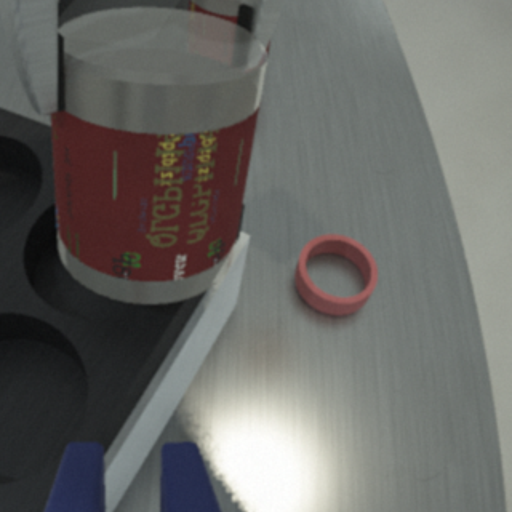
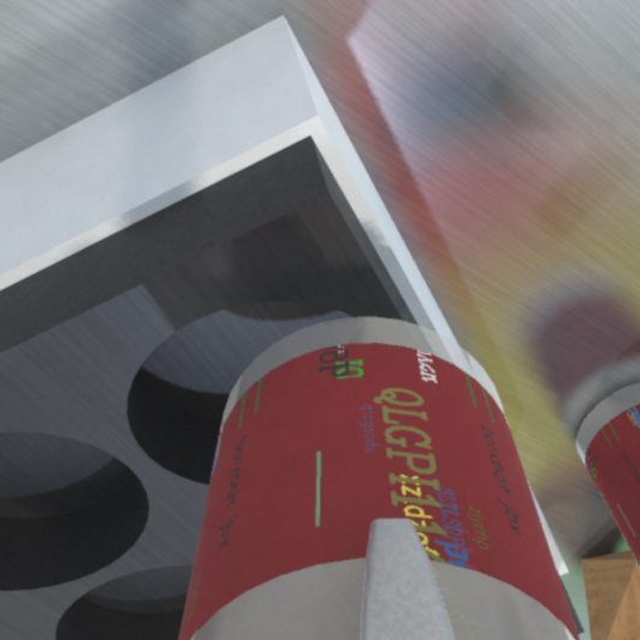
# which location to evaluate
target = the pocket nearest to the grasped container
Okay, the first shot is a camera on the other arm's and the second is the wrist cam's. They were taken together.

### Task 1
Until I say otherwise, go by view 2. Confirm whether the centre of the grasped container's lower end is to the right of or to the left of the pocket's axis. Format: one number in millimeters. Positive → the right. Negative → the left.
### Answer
20.2
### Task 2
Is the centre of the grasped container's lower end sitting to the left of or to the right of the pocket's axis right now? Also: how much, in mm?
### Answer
Right, 20.2 mm
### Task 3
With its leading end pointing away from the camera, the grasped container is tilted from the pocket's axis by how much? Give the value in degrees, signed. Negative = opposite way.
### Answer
13.0
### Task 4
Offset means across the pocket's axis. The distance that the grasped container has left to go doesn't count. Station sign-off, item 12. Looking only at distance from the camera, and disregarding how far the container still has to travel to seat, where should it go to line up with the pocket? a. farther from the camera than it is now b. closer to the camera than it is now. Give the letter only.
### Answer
a
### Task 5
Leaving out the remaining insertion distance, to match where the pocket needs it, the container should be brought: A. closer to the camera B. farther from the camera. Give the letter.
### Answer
B
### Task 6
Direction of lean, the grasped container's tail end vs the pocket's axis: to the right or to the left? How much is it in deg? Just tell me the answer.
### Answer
Left, 8.4 degrees
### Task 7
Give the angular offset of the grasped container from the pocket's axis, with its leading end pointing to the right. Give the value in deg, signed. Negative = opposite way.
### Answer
8.4
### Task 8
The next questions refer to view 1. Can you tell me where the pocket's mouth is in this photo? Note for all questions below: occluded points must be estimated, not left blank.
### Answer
(104, 247)
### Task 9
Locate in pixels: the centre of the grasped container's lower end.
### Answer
(146, 246)
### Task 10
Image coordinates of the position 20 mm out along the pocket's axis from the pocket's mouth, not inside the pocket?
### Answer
(99, 215)
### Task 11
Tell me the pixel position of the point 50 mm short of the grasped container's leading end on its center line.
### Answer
(153, 116)
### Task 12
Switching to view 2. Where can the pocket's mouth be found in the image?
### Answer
(265, 403)
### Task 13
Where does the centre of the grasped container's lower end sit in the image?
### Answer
(362, 432)
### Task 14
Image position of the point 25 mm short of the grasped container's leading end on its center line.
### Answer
(368, 521)
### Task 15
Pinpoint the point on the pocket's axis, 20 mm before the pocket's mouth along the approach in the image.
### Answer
(275, 474)
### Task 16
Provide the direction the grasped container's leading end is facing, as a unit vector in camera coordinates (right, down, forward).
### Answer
[0.00, -0.38, 0.92]
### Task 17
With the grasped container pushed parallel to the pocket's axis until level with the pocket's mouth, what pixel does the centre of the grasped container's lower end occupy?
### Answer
(347, 372)
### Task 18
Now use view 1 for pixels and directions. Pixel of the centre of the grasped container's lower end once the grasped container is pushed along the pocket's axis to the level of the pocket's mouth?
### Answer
(147, 273)
